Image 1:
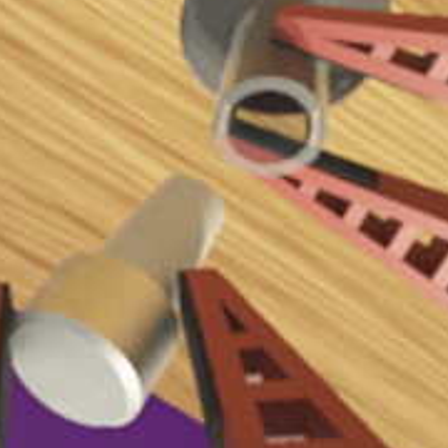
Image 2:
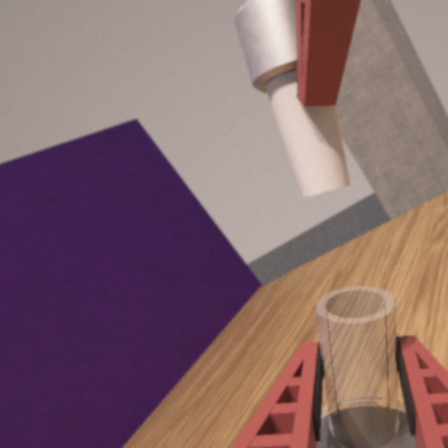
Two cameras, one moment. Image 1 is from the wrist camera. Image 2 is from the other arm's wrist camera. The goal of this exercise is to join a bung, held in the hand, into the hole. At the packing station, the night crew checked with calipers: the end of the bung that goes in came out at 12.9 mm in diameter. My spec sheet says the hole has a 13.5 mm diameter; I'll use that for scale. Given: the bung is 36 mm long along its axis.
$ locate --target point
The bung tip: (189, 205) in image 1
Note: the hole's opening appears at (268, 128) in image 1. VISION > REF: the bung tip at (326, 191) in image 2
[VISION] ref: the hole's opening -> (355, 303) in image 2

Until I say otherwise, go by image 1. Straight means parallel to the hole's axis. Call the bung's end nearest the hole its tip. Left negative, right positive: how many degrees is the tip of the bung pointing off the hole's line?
14.9°
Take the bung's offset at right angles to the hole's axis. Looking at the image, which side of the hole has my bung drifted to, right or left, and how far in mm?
Left, 9.3 mm
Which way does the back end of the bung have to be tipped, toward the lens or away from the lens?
Toward the lens
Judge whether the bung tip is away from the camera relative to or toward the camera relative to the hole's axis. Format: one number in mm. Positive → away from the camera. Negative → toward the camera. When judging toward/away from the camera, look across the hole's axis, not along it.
2.5
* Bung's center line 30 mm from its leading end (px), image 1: (90, 343)
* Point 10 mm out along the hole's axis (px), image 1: (264, 157)
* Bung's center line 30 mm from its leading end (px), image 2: (286, 39)
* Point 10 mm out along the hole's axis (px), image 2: (352, 261)
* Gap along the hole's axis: 23.0 mm
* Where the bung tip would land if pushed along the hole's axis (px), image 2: (335, 288)
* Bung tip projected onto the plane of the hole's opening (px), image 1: (208, 132)
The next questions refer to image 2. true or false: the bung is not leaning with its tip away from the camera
true
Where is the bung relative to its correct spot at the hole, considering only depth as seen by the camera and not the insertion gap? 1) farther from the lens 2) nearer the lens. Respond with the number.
1
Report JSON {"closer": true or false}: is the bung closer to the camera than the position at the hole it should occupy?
{"closer": false}
